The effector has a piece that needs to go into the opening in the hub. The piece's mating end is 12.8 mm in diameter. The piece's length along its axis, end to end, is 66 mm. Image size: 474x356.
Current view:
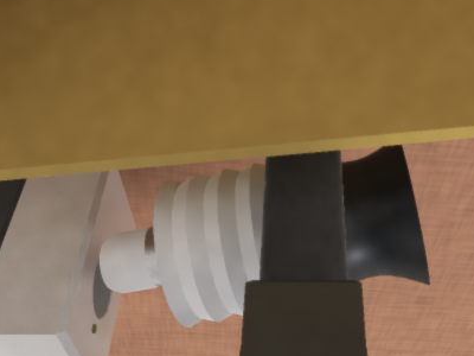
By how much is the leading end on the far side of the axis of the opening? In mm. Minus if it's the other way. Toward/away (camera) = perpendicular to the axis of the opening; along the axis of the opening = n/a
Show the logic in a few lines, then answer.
Leading end at (110, 265), opening at (103, 285)
Gap along the axis ≈ 3.9 mm
Pushed straight in, it lands at (92, 265)
Its miss has a component of 12.8 px to the near side
Scale that way ≈ 1.39 px/mm
Offset = 12.8 / 1.39 = 9.2 mm
Answer: -9.2

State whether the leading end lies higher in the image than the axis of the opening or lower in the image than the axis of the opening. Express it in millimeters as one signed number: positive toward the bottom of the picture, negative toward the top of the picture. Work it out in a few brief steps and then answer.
Leading end at (110, 265), opening at (103, 285)
Gap along the axis ≈ 3.9 mm
Pushed straight in, it lands at (92, 265)
Its miss has a component of 20.8 px toward the top of the picture
Scale that way ≈ 4.65 px/mm
Offset = 20.8 / 4.65 = 4.5 mm
Answer: -4.5

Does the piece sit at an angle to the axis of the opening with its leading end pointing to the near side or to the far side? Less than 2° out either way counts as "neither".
far side

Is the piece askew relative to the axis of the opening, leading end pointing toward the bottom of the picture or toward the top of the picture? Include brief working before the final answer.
Leading end at (110, 265)
50 mm back along its center line: (337, 222)
If it were straight, that would be at (341, 264)
The difference has a component of 40.4 px toward the top of the picture
At about 4.8 px/mm, that's 40.4 / 4.8 = 8.4 mm
Its rear end leans asin(8.4 / 50) = 10° that way, so its leading end points toward the bottom of the picture
Answer: down
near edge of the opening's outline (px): (93, 286)
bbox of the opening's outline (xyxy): [93, 253, 112, 319]
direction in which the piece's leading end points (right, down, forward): [-0.98, 0.20, 0.09]
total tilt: 12°
